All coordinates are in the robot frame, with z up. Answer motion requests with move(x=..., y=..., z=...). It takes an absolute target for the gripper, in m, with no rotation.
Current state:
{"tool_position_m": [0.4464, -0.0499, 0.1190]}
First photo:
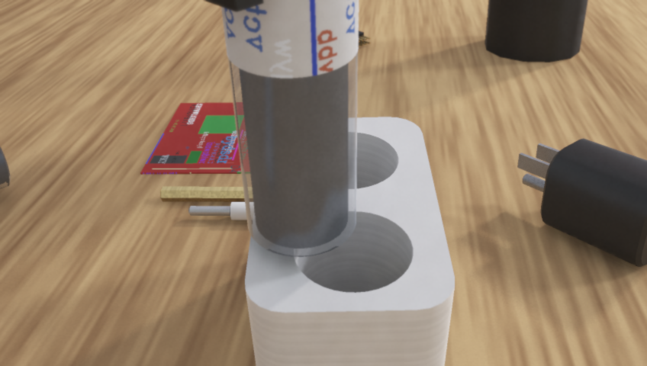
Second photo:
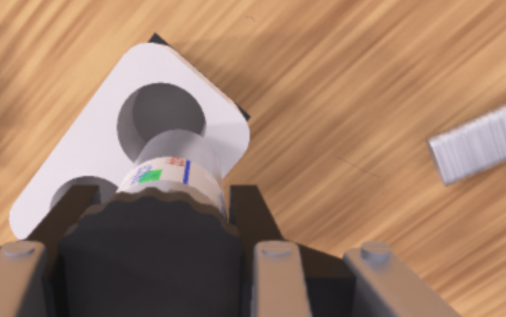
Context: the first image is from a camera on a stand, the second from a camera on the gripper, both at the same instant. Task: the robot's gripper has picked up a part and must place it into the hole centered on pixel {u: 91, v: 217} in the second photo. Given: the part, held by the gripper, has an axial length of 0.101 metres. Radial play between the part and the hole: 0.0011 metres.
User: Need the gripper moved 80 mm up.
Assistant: move(x=0.4464, y=-0.0499, z=0.1990)
